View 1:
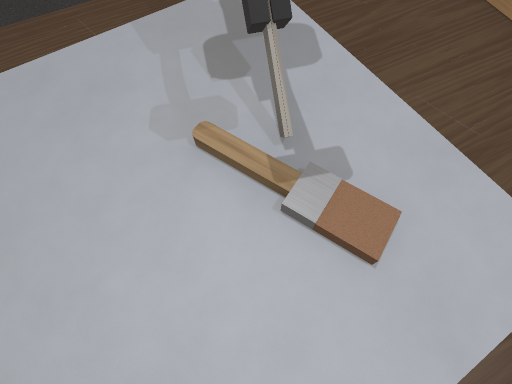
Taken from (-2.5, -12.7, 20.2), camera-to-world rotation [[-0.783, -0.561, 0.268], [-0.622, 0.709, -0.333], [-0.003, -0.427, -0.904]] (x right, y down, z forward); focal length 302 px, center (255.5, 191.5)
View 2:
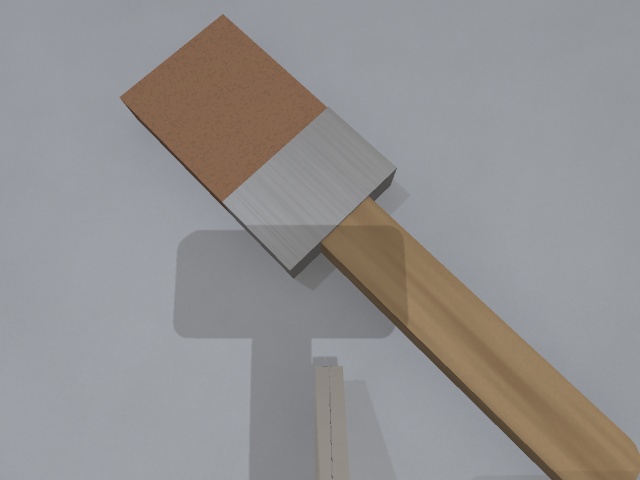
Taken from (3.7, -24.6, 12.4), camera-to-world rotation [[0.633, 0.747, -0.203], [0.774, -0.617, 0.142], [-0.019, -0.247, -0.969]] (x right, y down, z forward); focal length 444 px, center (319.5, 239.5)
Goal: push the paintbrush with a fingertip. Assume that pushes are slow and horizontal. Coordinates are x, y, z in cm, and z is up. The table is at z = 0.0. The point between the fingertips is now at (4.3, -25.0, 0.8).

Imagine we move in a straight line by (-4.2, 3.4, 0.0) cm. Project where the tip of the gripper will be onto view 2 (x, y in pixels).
(327, 181)

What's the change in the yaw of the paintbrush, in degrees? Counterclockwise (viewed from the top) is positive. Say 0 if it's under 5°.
0
